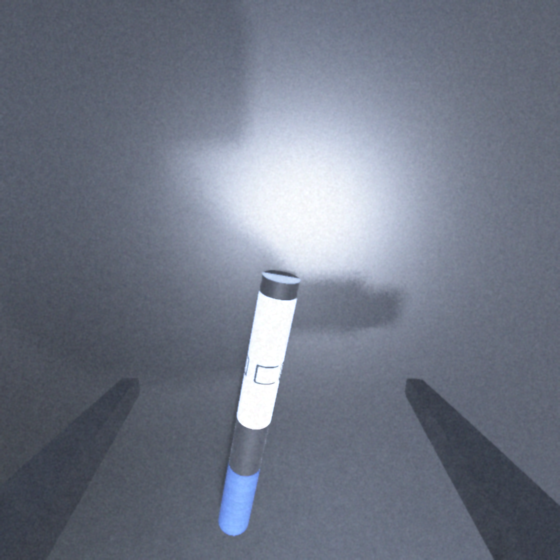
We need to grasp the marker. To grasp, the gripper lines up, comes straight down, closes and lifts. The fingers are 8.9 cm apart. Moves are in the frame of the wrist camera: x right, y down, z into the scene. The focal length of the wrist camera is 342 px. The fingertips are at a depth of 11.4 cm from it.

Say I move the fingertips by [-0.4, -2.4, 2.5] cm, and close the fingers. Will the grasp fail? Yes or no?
Yes
